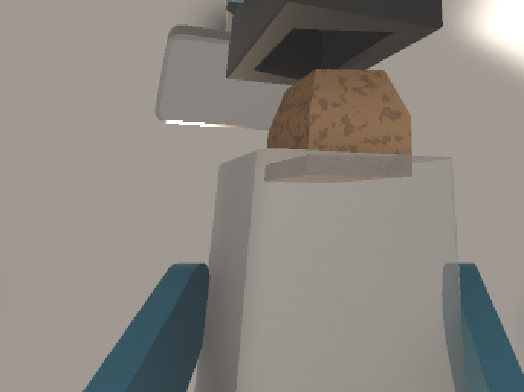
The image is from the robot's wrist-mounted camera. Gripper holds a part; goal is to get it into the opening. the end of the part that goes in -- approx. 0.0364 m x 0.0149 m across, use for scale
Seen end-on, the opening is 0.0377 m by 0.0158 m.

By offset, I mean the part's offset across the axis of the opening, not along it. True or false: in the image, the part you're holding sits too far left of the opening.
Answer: False

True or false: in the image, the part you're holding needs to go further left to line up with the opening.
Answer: True

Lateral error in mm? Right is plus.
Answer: 2.4 mm
